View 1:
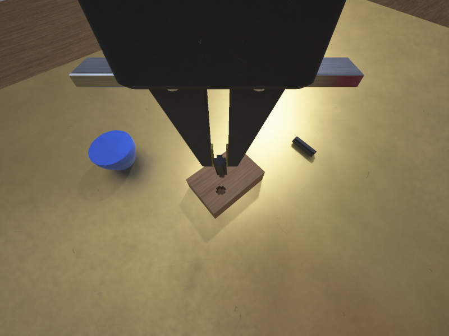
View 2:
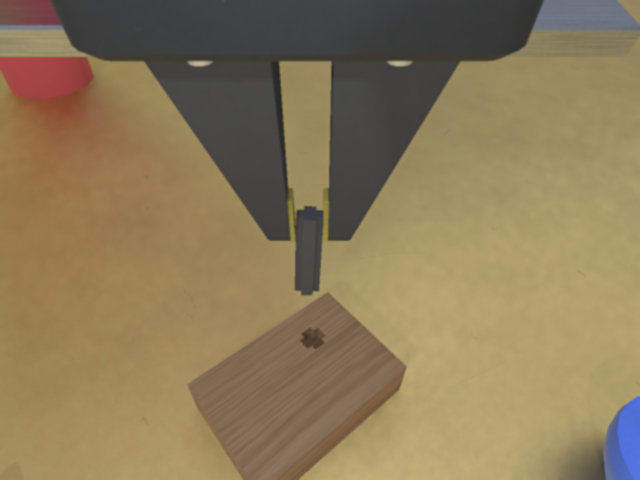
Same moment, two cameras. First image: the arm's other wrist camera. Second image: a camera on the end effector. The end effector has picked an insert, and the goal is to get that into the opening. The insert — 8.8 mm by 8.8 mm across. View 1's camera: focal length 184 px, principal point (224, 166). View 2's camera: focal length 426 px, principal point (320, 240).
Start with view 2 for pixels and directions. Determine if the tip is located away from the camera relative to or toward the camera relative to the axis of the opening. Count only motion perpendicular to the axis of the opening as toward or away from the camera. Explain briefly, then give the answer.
View 2: tip at (306, 287), opening at (312, 338)
View 1: tip at (222, 172), opening at (220, 190)
Let g be the gap along the axis, d the offset away from view 2's camera, and s the offset to the right in view 2
s ≈ -2.5 mm
In view 2 it looks 17.7 mm out along the axis: 0.53 g + 0.84 d + 0.01 s = 17.7
In view 1 it looks 15.2 mm out along the axis: 0.37 g - 0.92 d + 0.09 s = 15.2
Solving: g = 36.7 mm, d = -2.0 mm
So: toward
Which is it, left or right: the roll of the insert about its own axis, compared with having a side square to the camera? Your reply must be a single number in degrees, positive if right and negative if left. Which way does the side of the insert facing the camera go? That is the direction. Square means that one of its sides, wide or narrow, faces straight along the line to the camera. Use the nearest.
1
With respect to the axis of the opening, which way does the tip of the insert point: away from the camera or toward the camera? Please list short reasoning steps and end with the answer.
If it were straight, the insert would be seen about 39° from end-on
It's seen about 50° from end-on
Its rear end leans 50 - 39 = 11° away from the camera, so its tip points toward the camera
So: toward
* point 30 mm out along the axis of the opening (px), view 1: (219, 178)
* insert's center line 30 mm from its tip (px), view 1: (219, 160)
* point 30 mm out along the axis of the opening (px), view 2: (313, 294)
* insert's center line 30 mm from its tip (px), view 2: (309, 215)
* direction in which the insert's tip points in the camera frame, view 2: [-0.05, 0.83, 0.56]
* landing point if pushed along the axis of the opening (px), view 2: (307, 342)
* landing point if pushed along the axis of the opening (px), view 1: (223, 188)
